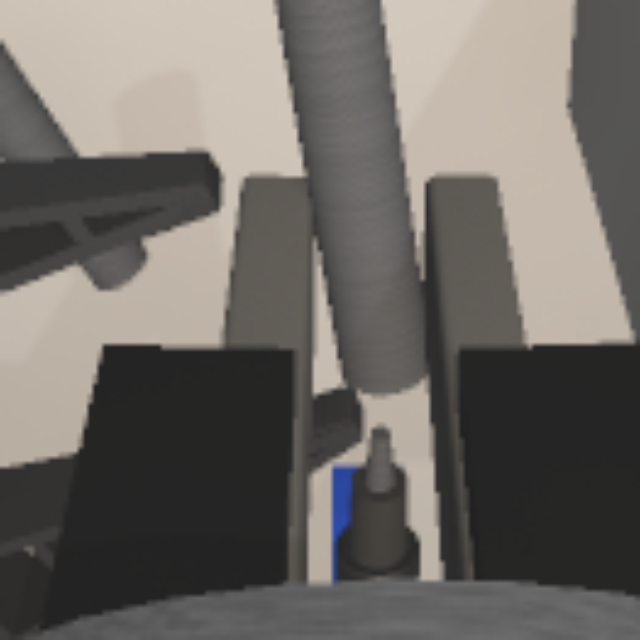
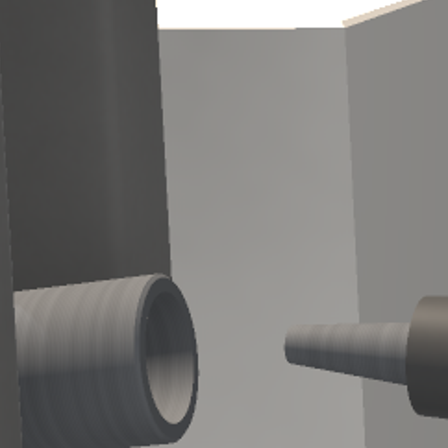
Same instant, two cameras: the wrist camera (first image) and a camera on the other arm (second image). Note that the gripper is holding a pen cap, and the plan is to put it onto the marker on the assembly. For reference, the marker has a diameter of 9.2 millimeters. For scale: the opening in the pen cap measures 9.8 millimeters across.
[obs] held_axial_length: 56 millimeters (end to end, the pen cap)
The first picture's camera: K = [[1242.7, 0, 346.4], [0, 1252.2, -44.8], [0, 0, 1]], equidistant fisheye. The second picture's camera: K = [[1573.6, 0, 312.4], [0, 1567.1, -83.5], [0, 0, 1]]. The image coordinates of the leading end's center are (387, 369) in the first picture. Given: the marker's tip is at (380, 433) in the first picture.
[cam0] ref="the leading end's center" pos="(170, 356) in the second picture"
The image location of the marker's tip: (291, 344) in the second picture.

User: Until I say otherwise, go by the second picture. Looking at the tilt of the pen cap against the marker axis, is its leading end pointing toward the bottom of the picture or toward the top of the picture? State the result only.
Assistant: up

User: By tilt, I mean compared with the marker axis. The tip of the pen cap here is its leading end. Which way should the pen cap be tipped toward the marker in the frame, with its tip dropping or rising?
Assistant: dropping
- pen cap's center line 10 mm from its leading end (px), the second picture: (50, 370)

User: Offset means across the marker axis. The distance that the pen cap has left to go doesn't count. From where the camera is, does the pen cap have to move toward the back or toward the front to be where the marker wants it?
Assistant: front
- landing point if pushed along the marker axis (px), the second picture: (297, 368)
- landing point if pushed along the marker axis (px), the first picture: (385, 422)
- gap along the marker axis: 10.6 mm

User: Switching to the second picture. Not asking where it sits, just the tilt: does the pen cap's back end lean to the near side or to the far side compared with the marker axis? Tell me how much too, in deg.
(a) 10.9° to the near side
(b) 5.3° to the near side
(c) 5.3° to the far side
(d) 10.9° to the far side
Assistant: b

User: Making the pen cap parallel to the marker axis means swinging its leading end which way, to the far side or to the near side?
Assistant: near side
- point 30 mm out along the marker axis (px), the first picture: (384, 268)

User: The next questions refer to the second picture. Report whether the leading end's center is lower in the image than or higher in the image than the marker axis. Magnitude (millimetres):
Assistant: lower, 1.7 mm
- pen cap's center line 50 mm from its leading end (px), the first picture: (332, 27)
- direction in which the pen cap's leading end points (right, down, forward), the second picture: [0.95, -0.17, -0.25]

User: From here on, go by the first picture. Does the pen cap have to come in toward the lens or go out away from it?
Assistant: in
